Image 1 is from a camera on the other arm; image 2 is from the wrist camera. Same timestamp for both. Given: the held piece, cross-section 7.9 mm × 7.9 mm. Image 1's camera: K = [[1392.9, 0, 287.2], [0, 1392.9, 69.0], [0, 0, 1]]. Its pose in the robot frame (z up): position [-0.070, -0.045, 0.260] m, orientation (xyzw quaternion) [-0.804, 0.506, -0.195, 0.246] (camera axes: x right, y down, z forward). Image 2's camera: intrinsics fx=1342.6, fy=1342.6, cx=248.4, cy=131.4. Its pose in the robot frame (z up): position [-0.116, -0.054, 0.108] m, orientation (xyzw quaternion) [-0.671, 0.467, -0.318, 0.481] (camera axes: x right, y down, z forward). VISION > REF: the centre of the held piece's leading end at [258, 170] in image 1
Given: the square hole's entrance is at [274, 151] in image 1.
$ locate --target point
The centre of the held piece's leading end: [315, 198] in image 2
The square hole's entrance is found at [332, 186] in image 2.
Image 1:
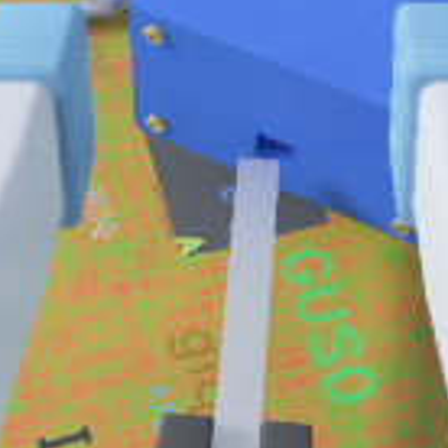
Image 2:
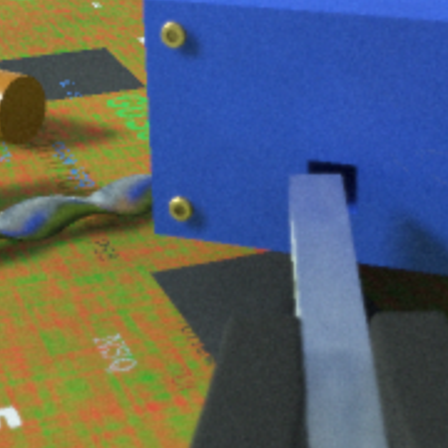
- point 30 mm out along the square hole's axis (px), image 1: [207, 272]
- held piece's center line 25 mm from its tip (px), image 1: [248, 284]
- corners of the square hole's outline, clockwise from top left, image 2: [307, 159], [357, 165], [357, 214], [308, 207]
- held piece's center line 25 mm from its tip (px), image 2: [323, 269]
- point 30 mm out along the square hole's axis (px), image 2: [266, 264]
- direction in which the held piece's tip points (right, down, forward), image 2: [0.00, -0.35, 0.94]
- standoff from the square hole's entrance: 5 mm
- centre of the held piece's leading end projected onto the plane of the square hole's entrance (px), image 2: [326, 185]
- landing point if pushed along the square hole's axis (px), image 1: [269, 149]
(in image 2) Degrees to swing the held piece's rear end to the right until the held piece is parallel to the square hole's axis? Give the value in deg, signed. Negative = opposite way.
-21
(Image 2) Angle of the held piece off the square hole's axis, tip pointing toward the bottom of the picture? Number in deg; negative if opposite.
0
